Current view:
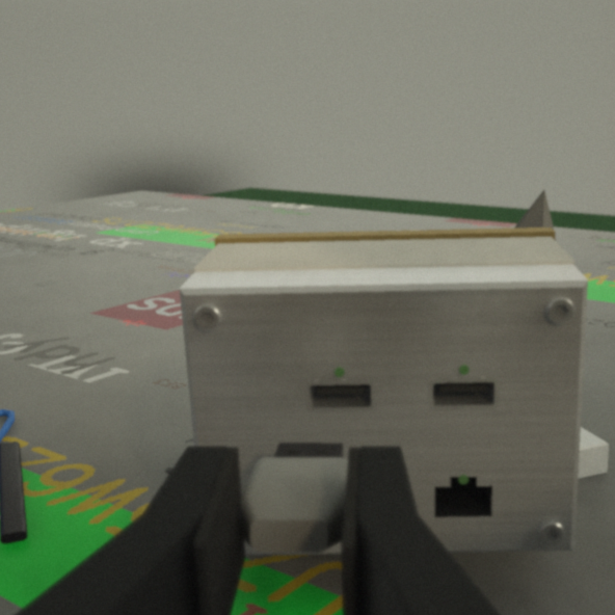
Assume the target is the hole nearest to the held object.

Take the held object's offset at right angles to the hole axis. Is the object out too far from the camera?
Yes
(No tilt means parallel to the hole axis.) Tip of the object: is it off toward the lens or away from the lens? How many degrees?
Away from the lens, 3.5°
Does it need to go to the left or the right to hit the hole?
right
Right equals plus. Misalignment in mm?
-4 mm
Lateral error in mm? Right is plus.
-4 mm
